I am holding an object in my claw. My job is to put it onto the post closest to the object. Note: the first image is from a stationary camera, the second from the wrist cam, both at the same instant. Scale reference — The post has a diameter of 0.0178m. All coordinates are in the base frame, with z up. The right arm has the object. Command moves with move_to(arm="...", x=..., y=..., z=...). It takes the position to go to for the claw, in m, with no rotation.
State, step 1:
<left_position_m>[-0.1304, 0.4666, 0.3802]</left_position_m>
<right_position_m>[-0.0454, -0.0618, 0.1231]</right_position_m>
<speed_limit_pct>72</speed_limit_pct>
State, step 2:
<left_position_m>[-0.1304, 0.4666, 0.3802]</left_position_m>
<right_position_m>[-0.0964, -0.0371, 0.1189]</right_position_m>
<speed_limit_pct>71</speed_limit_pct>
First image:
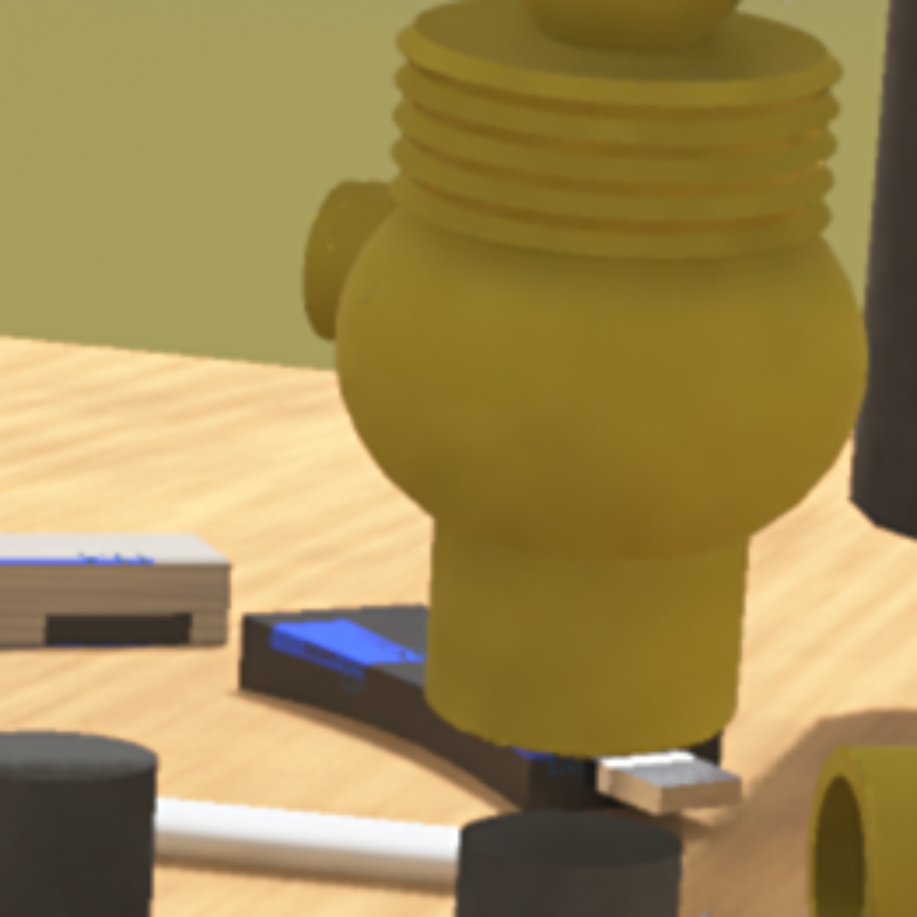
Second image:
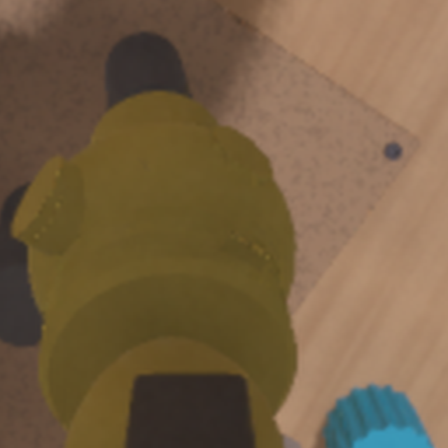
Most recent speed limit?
71%
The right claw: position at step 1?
[-0.0454, -0.0618, 0.1231]
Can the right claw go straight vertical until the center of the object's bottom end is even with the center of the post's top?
move_to(arm="right", x=-0.0964, y=-0.0371, z=0.1077)
